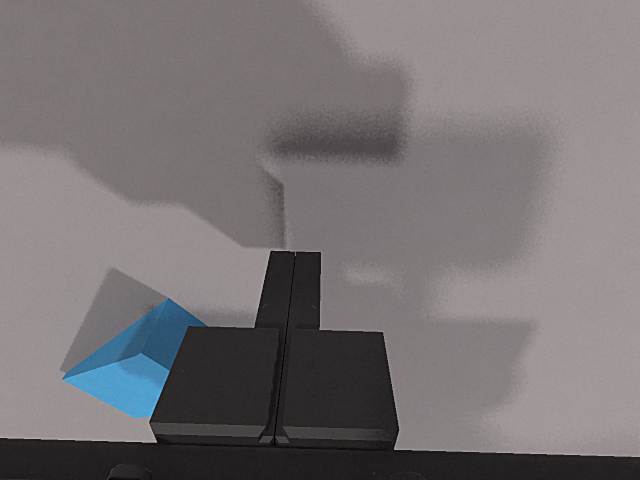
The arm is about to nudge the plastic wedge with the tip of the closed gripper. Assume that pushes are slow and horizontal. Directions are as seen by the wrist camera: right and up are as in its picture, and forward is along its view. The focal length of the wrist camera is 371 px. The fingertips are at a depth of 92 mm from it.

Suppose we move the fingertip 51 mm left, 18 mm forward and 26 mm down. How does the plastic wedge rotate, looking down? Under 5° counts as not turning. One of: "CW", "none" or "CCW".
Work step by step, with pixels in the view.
The push goes from (296, 282) to (128, 361).
In the view, it goes mostly left.
The center of mass is at (156, 371). Projected to the push's height, it's at (147, 392).
The push's line passes above the center of mass.
Pushing left, above the center of mass, turns it counterclockwise.
Answer: CCW
